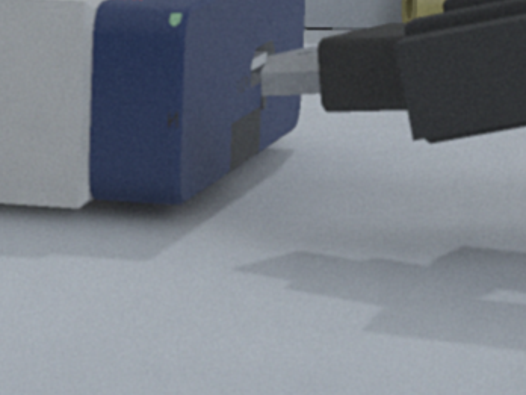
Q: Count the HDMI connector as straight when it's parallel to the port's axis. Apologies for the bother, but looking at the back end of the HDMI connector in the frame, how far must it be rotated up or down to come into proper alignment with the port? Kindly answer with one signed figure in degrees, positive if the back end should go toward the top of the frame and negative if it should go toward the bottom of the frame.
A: -4°
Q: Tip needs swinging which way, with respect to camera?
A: Toward the camera.
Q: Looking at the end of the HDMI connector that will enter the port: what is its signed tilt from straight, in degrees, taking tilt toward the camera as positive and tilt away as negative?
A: -20°
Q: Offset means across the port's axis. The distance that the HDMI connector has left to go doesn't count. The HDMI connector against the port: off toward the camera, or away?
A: toward the camera
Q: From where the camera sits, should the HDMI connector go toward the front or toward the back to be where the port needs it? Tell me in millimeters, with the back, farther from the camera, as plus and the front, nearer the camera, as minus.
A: +44.8 mm
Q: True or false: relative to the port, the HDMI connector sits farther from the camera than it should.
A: False
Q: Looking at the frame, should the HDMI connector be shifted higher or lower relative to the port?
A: Higher
